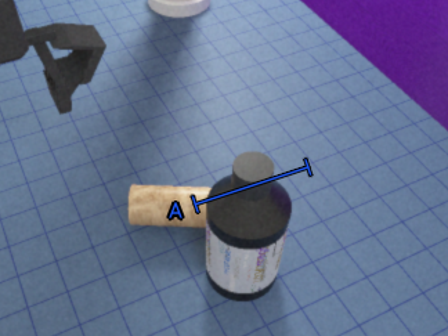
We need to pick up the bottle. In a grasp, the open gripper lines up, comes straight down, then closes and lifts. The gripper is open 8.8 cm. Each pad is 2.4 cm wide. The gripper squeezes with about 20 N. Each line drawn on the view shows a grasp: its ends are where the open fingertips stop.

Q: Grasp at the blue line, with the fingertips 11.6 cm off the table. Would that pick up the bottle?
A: Yes.
